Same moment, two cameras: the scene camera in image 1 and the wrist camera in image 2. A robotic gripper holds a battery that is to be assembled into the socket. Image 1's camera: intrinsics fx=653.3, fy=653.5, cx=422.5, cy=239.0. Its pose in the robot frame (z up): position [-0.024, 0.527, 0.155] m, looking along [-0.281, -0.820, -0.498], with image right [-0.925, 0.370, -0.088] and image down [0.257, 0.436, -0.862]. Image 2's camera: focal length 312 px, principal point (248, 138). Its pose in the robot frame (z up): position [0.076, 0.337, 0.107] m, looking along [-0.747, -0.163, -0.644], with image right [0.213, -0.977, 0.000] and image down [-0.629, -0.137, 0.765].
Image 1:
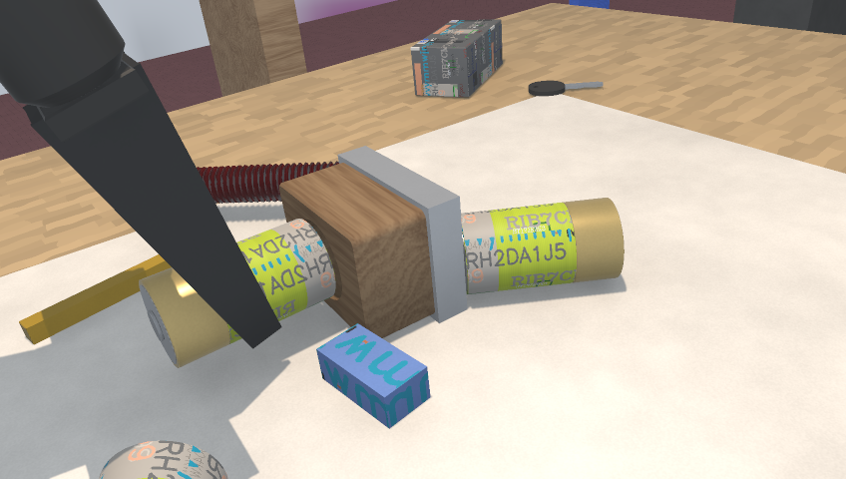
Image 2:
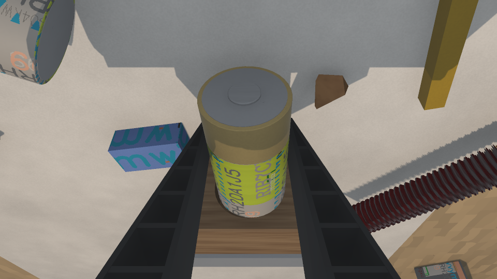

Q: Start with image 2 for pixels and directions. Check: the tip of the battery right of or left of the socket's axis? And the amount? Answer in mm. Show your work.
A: Tip at (251, 187), socket at (248, 187)
Gap along the axis ≈ 1.9 mm
Pushed straight in, it lands at (251, 189)
Its miss has a component of 3.3 px right
Scale that way ≈ 2.0 px/mm
Offset = 3.3 / 2.0 = 1.6 mm
Final answer: right, 1.6 mm

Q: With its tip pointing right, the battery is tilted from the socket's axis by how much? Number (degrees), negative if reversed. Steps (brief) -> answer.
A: Tip at (251, 187)
50 mm back along its center line: (246, 116)
If it were straight, that would be at (252, 116)
The difference has a component of 6.3 px left
At about 2.69 px/mm, that's 6.3 / 2.69 = 2.3 mm
Its back end leans asin(2.3 / 50) = 3° that way, so its tip points right
Final answer: +3

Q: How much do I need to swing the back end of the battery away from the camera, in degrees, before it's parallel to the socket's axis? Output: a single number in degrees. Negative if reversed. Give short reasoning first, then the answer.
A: If it were straight, the battery would be seen about 31° from end-on
It's seen about 31° from end-on
Its back end leans 31 - 31 = 0°
Final answer: 0
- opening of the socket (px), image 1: (320, 260)
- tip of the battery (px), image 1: (314, 258)
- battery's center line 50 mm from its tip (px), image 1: (188, 311)
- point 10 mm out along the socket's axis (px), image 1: (297, 269)
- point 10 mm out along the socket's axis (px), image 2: (248, 176)
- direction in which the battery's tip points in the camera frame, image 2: [0.05, 0.64, 0.76]
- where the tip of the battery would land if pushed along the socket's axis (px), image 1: (318, 256)

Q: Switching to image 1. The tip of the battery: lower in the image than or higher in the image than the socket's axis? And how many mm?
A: higher, 1.7 mm
